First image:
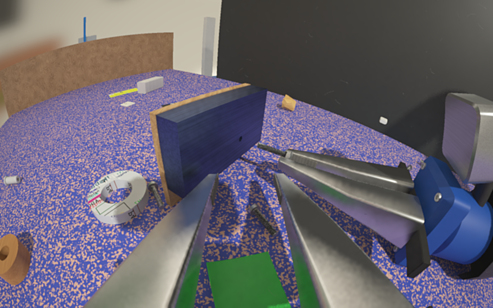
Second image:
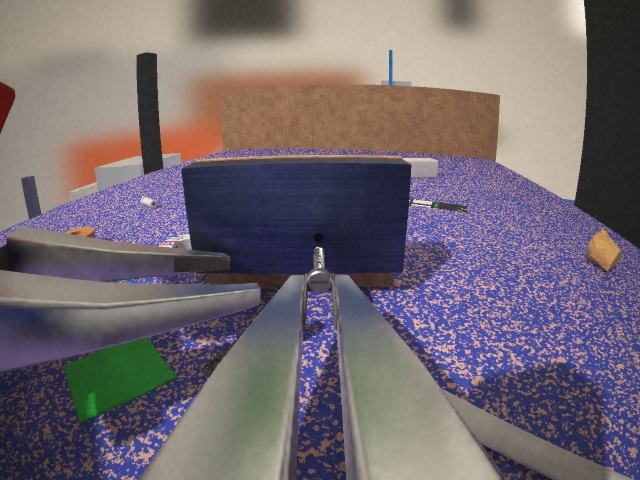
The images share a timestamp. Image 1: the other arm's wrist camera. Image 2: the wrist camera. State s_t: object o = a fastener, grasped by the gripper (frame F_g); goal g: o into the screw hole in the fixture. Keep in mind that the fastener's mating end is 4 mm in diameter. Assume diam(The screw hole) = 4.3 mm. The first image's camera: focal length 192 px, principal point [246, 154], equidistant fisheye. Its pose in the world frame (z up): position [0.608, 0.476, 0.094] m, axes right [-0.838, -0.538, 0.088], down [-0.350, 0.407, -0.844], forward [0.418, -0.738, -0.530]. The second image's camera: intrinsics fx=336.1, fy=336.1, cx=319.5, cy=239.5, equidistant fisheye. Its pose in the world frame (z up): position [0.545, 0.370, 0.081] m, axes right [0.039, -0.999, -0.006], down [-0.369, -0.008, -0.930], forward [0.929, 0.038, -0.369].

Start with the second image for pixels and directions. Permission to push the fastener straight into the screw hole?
Yes. It's lined up and straight, so guide it straight in.
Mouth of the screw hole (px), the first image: [240, 138]
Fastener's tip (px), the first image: [258, 144]
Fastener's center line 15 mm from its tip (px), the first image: [278, 152]
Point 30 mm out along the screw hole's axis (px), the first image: [280, 153]
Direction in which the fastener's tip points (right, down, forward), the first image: [-0.86, -0.33, 0.39]
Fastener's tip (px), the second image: [319, 251]
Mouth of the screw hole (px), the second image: [319, 238]
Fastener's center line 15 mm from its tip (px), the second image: [319, 270]
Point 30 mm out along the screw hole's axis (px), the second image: [319, 272]
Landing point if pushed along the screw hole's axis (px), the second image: [319, 238]
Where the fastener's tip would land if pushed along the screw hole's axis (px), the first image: [240, 138]
